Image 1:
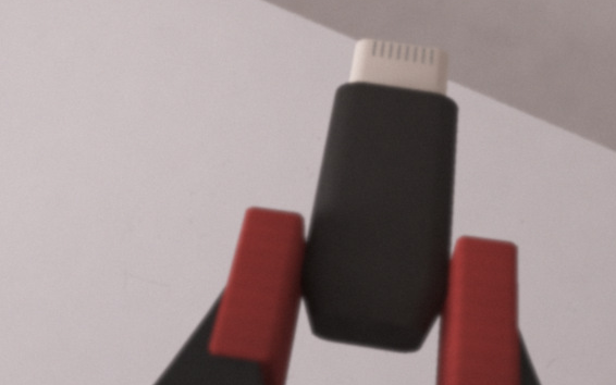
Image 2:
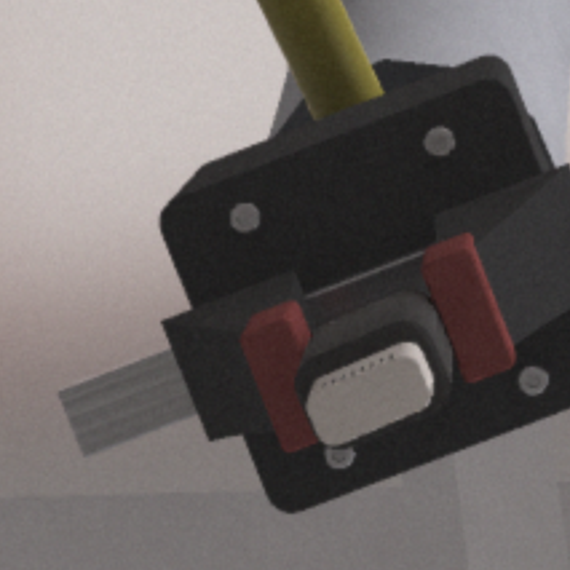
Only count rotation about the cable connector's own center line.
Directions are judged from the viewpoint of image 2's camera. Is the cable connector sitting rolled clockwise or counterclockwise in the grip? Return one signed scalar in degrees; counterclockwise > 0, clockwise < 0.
2.1

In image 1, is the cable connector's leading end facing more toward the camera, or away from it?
Away
